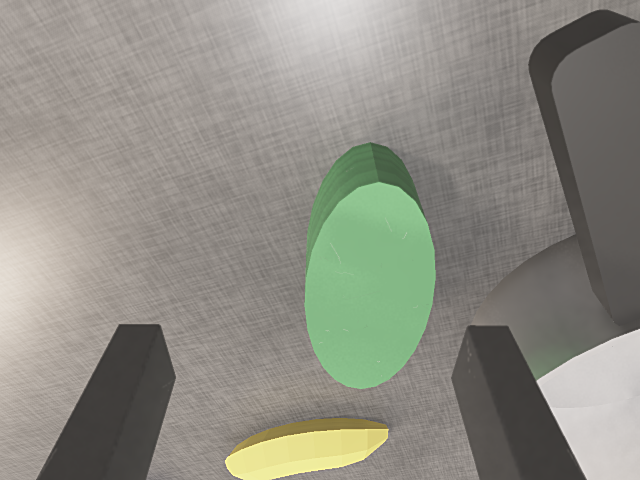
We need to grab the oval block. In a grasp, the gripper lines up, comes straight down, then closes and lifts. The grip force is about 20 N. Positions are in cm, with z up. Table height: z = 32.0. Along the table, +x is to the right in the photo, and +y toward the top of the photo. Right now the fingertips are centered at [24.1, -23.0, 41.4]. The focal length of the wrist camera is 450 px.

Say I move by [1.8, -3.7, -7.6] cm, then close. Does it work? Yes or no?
Yes

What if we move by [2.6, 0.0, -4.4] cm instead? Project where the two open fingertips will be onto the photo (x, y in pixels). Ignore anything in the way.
[298, 231] and [510, 233]

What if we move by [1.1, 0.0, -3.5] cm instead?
[240, 251] and [465, 252]

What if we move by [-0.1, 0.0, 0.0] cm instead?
[166, 352] and [455, 353]

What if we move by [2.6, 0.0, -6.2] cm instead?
[298, 197] and [488, 199]

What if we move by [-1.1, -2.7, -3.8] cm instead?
[181, 312] and [376, 313]

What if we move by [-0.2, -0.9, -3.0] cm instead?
[197, 286] and [418, 287]

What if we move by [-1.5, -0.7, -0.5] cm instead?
[117, 355] and [384, 356]
